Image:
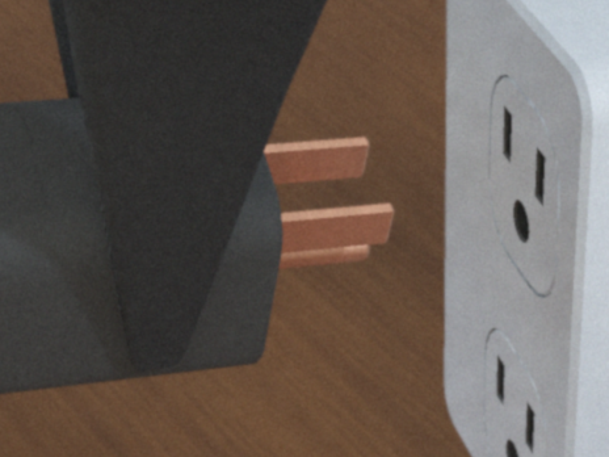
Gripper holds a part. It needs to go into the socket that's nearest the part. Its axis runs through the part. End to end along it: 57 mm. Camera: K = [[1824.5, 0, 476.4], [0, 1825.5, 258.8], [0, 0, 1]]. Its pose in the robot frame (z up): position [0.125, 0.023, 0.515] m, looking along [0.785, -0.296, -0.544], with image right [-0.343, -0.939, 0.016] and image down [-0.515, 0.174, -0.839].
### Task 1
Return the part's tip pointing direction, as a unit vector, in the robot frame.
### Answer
[0.00, -1.00, -0.09]
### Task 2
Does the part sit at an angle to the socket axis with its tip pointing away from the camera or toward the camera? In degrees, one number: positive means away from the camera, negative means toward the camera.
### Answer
3
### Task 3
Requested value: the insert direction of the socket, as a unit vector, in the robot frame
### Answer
[0.00, -1.00, 0.00]
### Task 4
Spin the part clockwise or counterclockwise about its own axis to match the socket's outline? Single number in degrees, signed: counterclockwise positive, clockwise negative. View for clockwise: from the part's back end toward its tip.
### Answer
17
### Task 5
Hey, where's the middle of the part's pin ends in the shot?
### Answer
(371, 215)
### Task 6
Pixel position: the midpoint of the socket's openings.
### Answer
(522, 186)
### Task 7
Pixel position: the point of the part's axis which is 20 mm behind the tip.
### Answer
(231, 228)
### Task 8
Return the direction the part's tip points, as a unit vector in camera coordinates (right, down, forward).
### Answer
[0.93, -0.10, 0.34]
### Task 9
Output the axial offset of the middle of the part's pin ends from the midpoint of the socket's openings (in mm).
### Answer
22.6 mm
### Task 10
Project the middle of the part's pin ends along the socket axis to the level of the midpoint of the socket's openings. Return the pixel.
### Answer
(522, 188)
